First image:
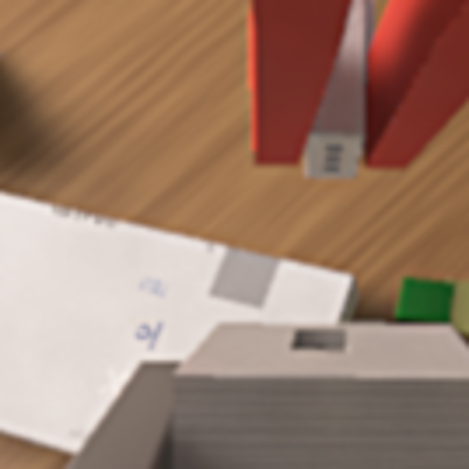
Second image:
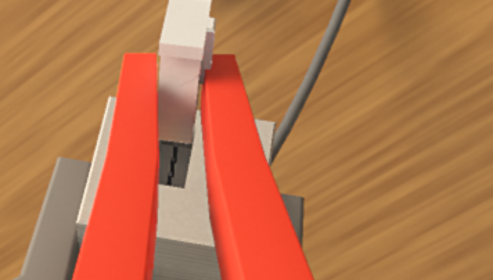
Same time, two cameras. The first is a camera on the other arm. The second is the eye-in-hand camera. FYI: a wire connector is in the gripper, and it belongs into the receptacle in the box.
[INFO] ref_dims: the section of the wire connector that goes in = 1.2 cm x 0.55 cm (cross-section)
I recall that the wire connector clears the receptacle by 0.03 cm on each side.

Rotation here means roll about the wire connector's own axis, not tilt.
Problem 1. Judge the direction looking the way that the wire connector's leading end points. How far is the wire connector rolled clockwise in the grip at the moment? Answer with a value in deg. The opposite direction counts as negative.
8
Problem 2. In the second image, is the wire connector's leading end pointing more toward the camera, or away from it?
Away
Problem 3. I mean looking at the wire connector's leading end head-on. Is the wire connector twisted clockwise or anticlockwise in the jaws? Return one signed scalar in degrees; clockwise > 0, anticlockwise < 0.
-8
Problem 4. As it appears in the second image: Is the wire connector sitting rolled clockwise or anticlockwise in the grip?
Clockwise
